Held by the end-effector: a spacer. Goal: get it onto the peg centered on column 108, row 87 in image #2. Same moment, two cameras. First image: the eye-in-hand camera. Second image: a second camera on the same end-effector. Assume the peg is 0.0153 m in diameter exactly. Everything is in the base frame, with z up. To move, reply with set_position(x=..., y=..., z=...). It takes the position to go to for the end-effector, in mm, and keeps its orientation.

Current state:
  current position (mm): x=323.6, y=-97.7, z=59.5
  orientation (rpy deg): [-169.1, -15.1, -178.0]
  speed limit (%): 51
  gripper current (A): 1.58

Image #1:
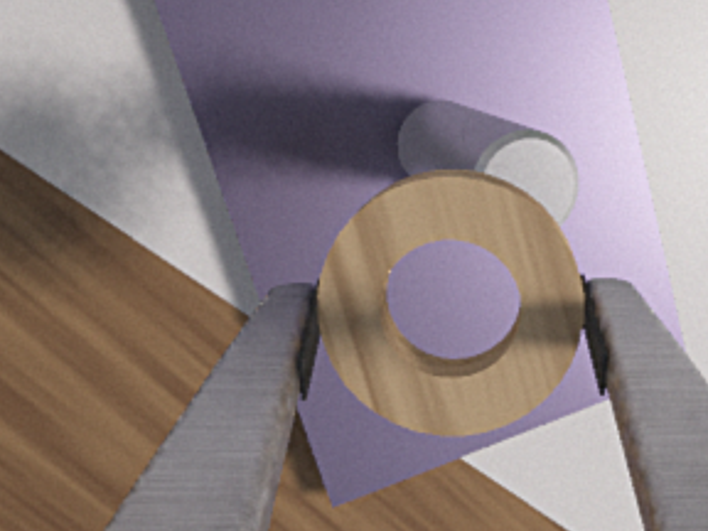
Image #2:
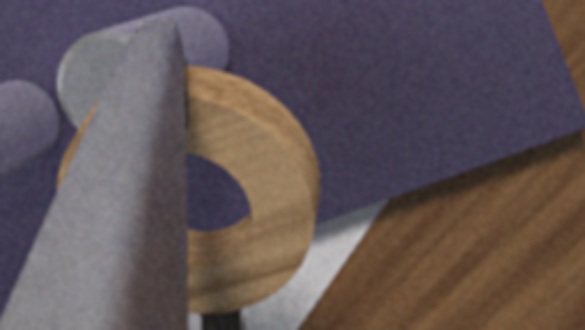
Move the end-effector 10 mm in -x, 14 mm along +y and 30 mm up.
set_position(x=313.6, y=-83.7, z=89.5)
